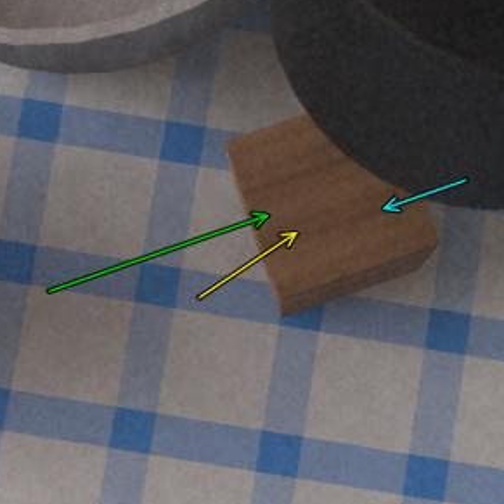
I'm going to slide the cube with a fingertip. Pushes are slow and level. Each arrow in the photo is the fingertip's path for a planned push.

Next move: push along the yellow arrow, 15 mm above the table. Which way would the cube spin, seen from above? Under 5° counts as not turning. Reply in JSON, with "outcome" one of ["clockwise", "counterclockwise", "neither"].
{"outcome": "neither"}
